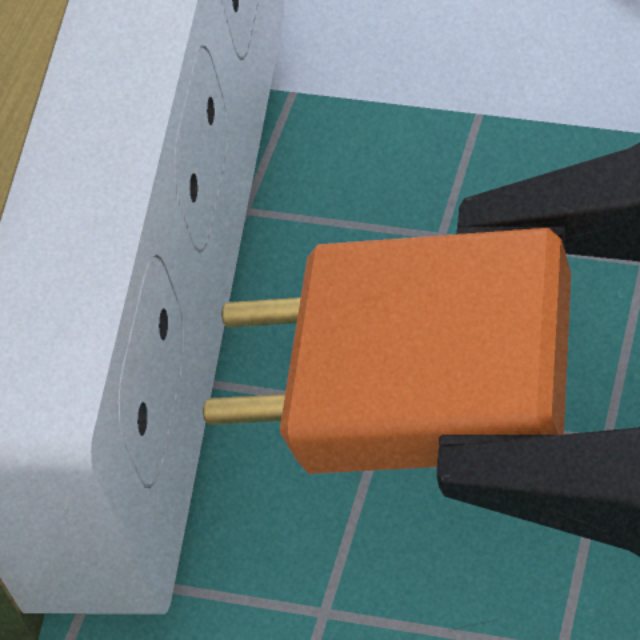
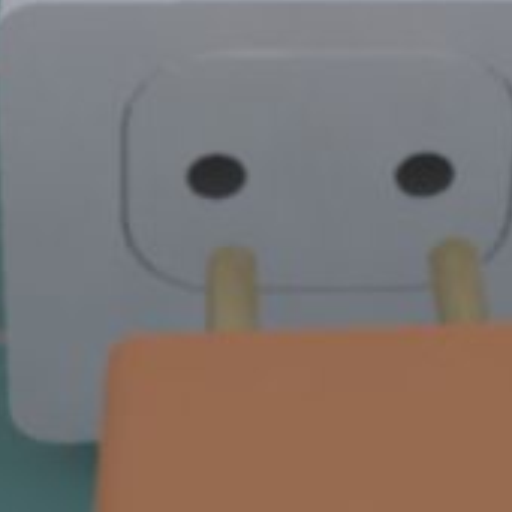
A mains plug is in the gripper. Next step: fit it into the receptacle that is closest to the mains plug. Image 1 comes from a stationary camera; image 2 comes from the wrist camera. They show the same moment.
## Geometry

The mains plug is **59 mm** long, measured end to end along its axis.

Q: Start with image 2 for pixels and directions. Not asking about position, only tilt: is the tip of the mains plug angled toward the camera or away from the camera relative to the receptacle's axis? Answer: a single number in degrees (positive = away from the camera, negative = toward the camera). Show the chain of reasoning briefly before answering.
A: Tip at (342, 258)
20 mm back along its center line: (358, 430)
If it were straight, that would be at (360, 454)
The difference has a component of 22.5 px toward the camera
At about 9.09 px/mm, that's 22.5 / 9.09 = 2.5 mm
Its back end leans asin(2.5 / 20) = 7° that way, so its tip points away from the camera
So: 7
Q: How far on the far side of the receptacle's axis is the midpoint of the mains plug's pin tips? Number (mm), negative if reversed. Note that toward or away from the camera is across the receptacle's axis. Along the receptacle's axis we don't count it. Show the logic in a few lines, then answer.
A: Image 2: tip at (342, 258), receptacle at (320, 175)
Image 1: tip at (215, 362), receptacle at (153, 370)
Let g be the gap along the axis, d the offset away from image 2's camera, and s the offset to the right in image 2
s ≈ 1.3 mm
In image 2 it looks 6.9 mm out along the axis: 0.69 g + 0.73 d = 6.9
In image 1 it looks 10.2 mm out along the axis: 0.96 g + 0.25 d + 0.13 s = 10.2
Solving: g = 10.6 mm, d = -0.6 mm
So: -0.6
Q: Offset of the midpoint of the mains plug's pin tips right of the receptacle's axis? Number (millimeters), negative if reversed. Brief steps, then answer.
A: Tip at (342, 258), receptacle at (320, 175)
Gap along the axis ≈ 10.5 mm
Pushed straight in, it lands at (334, 170)
Its miss has a component of 13.8 px right
Scale that way ≈ 10.99 px/mm
Offset = 13.8 / 10.99 = 1.3 mm
So: 1.3
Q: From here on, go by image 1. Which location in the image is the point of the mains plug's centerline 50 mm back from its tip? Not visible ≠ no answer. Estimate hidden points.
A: (507, 344)
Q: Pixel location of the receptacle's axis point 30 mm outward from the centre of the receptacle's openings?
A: (330, 370)
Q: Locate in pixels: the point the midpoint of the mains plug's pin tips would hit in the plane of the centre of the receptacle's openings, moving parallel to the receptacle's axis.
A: (153, 362)
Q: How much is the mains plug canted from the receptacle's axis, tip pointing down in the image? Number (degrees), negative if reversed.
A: 3
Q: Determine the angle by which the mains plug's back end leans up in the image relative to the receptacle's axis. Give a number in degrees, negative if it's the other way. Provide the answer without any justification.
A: 3
